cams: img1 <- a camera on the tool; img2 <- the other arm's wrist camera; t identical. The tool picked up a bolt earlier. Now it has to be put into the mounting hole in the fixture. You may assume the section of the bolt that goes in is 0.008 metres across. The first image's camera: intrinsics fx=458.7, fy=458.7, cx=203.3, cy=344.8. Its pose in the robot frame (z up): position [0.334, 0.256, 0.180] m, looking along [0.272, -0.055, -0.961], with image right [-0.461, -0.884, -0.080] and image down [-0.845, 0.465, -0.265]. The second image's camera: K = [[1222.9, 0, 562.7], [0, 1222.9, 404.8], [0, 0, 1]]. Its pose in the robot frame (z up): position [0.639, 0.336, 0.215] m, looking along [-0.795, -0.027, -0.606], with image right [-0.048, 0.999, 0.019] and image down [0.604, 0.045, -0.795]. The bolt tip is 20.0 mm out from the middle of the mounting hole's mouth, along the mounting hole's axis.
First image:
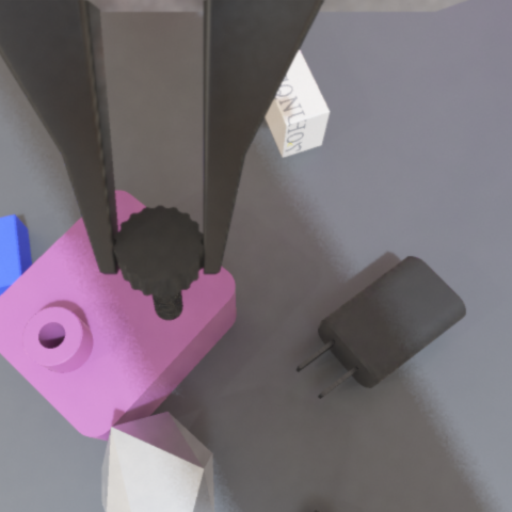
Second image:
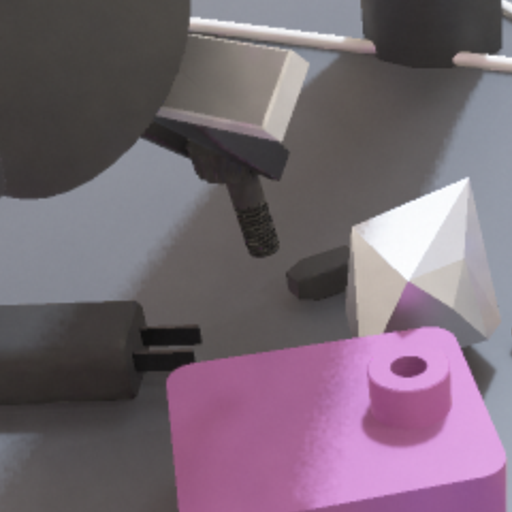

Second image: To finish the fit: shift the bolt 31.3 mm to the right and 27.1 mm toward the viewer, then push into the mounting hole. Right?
Not yet. Swing the bolt's rear end 8 degrees to the right, pivoting on its leading end. Then make that move, and slide it straight in.
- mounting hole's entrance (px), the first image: [51, 335]
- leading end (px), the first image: [169, 308]
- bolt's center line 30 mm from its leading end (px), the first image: [159, 245]
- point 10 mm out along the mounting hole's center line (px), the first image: [38, 325]
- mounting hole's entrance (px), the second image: [408, 366]
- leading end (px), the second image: [264, 249]
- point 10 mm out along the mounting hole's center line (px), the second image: [406, 332]
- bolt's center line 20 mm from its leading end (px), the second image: [241, 178]
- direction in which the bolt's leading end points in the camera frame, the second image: [0.11, 0.75, 0.65]
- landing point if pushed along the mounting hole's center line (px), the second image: [274, 318]
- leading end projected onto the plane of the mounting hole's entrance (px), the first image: [178, 329]
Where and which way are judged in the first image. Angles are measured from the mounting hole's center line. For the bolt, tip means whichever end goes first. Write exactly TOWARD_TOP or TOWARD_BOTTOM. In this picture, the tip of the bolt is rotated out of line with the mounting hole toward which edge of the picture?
TOWARD_BOTTOM
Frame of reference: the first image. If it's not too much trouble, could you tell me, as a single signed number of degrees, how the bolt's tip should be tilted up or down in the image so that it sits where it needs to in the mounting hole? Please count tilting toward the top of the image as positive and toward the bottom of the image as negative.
+7°
